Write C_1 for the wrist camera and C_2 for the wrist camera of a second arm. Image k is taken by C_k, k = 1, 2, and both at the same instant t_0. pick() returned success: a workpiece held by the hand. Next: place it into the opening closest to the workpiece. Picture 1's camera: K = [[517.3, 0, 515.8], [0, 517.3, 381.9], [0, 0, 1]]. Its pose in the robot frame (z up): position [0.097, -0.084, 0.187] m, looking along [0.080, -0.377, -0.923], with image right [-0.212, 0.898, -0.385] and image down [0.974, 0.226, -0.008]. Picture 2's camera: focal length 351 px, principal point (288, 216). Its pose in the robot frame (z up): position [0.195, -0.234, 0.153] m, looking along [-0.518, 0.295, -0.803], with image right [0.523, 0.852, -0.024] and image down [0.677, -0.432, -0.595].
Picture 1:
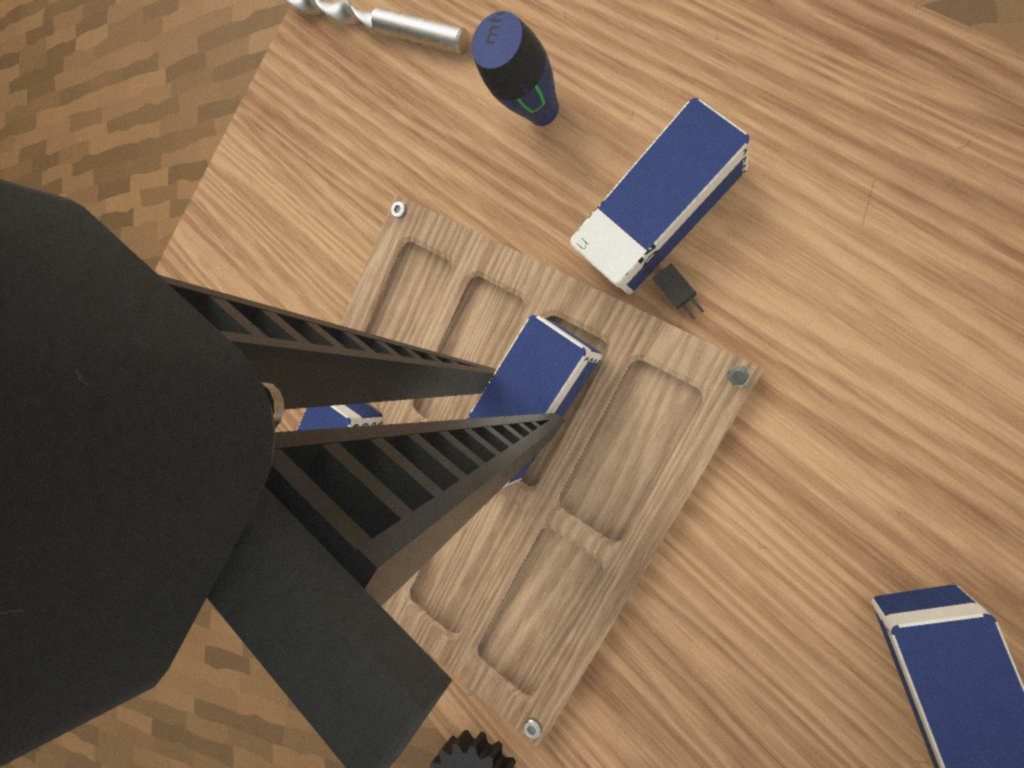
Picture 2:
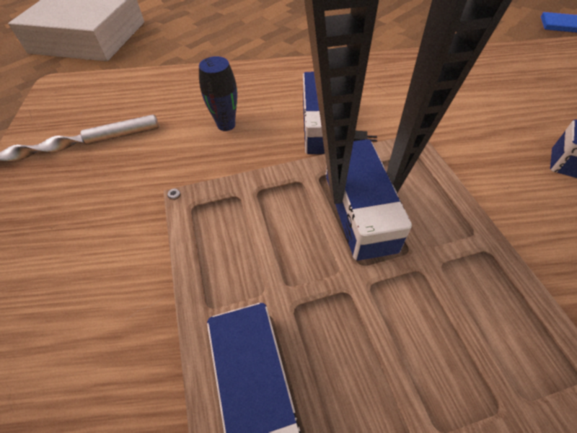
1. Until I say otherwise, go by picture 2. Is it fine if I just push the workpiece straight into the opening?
Not yet. Twist the workpiece 6° counterclockwise, as seen from its tail end. Then slide it straight in.
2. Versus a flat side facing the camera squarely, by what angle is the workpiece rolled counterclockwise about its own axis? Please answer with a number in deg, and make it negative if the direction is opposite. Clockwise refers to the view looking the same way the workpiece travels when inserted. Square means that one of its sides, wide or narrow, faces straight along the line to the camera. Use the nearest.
27
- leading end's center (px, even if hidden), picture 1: (535, 402)
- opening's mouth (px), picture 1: (540, 401)
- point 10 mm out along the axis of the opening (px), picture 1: (530, 402)
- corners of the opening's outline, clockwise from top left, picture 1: (547, 311), (611, 344), (534, 490), (476, 452)
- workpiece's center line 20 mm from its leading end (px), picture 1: (514, 404)
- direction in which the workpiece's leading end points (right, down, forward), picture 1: [0.39, 0.01, 0.92]
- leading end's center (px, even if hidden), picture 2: (359, 210)
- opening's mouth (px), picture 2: (360, 210)
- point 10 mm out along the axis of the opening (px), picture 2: (363, 198)
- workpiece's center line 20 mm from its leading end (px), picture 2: (365, 184)
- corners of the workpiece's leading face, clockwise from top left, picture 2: (325, 174), (363, 168), (400, 252), (355, 260)
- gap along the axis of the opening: 1.7 mm
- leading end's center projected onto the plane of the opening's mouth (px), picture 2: (359, 212)
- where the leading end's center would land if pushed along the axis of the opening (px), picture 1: (537, 402)
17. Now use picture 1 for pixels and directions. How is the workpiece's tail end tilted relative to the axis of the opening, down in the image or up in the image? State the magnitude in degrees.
0°
